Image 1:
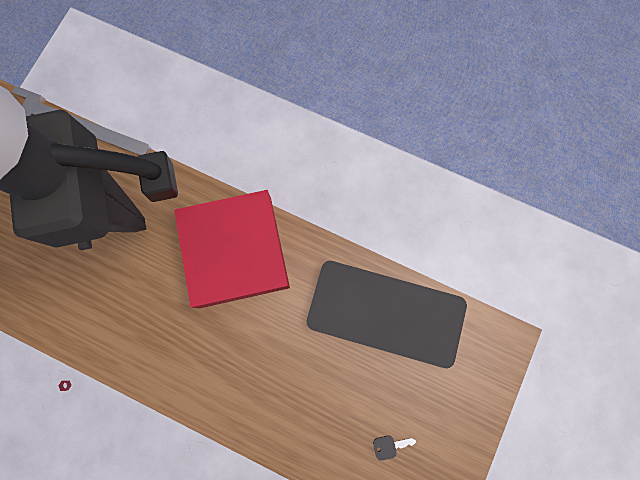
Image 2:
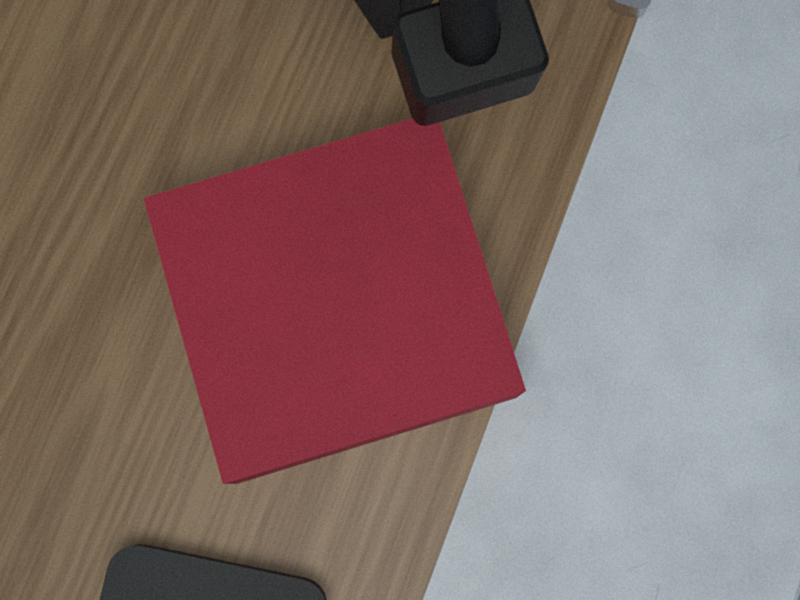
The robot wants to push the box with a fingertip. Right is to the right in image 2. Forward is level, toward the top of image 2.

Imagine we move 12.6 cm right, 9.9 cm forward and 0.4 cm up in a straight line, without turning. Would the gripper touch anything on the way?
No
